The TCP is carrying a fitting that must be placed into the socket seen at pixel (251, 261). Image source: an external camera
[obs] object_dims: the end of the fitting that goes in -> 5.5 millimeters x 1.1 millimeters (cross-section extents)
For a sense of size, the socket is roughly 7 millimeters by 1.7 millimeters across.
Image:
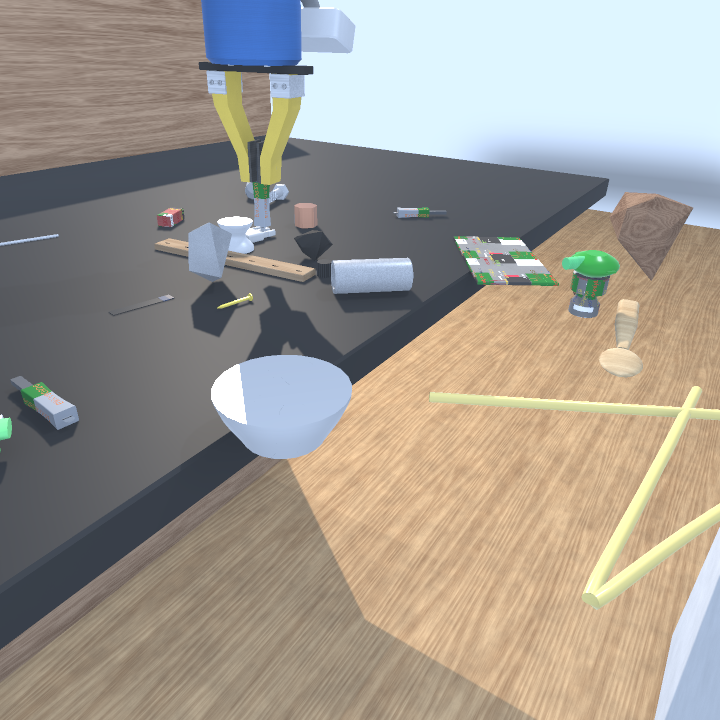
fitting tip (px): (262, 230)
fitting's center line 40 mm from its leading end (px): (261, 185)
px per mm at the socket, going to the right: 1.1
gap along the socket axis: 29.5 mm
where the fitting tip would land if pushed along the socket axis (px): (264, 261)
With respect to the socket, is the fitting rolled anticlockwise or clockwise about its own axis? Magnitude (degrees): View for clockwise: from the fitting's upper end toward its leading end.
Hard to tell from this view: somewhere between 68° clockwise and 10° anticlockwise. A closer look or another angle would help.
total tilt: 3°
